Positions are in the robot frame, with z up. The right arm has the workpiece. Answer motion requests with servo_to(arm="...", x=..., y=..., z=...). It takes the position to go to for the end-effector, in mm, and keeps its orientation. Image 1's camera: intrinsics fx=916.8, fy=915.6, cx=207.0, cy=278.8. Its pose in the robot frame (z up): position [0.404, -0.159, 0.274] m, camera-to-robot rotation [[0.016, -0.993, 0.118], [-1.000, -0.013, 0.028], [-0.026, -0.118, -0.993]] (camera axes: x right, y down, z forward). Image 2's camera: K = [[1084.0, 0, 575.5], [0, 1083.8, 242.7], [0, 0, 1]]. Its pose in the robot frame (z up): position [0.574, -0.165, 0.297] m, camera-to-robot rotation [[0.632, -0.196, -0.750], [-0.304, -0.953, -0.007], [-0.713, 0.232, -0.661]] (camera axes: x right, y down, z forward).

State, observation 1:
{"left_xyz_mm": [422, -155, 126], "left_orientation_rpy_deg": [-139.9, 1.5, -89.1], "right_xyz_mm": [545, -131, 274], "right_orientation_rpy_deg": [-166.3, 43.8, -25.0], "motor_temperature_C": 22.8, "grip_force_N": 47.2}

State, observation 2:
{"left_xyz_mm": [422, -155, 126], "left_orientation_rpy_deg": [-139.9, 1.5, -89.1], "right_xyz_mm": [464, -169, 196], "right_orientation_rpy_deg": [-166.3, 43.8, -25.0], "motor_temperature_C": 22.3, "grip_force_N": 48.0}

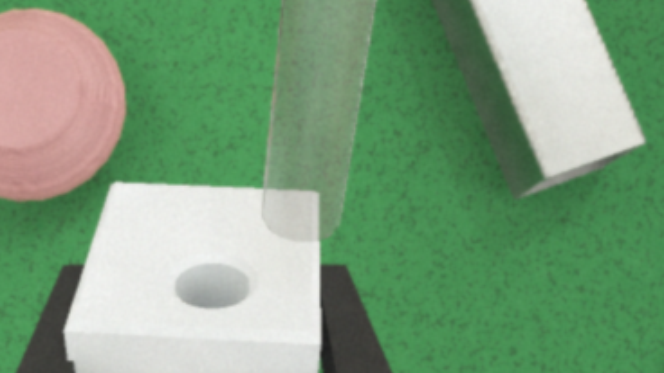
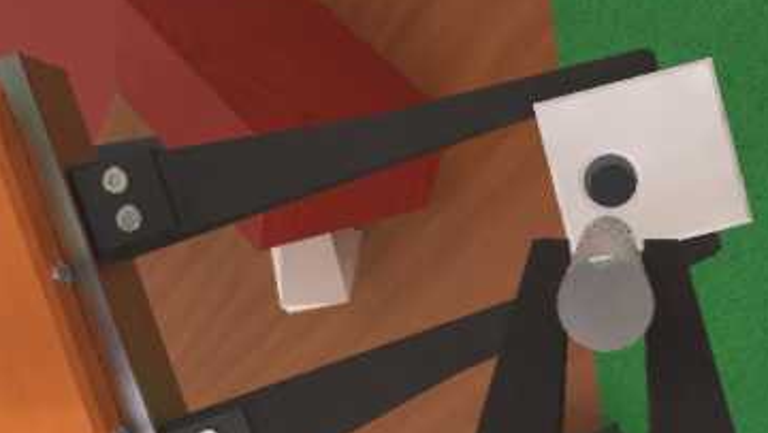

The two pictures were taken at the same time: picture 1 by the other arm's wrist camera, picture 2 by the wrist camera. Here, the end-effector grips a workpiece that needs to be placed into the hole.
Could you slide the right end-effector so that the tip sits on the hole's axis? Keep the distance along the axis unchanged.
servo_to(arm="right", x=467, y=-158, z=193)
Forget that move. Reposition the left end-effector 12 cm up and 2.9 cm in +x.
servo_to(arm="left", x=451, y=-155, z=246)
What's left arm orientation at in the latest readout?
[-139.9, 1.5, -89.1]
